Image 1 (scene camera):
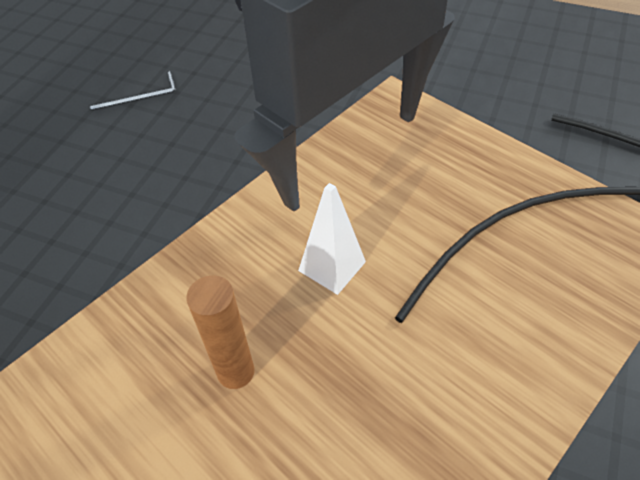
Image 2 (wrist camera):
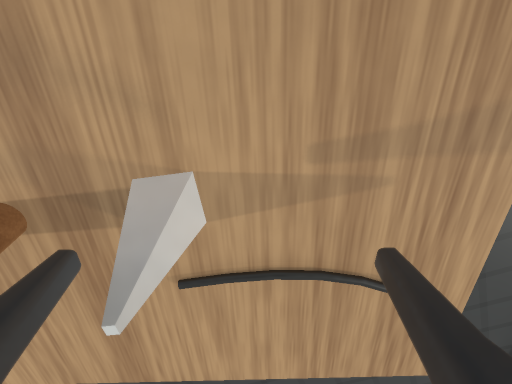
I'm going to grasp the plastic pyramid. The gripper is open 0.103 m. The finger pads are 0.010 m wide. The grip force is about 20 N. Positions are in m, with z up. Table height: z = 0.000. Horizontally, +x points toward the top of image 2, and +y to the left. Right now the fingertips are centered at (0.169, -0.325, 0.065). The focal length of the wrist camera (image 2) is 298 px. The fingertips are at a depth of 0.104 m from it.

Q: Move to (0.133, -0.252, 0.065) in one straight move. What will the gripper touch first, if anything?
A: The cylinder

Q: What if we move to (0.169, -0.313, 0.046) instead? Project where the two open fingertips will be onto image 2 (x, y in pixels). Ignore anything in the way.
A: (71, 226) and (328, 225)

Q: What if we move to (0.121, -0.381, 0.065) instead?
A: (242, 342) and (483, 341)

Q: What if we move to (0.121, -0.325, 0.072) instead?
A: (104, 359) and (358, 357)

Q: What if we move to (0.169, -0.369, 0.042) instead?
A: (212, 220) and (461, 218)

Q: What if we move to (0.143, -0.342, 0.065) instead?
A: (140, 308) and (404, 307)

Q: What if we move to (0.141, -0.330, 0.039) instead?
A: (135, 265) and (355, 264)
